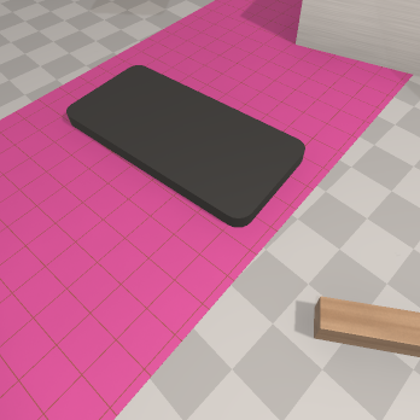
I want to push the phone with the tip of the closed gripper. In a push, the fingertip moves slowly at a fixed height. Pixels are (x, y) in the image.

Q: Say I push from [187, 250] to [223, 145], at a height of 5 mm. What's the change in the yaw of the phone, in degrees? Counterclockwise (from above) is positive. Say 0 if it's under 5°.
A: 30

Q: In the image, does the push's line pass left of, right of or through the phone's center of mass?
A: Right of it

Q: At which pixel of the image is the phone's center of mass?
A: [179, 132]

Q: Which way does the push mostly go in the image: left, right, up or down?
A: up
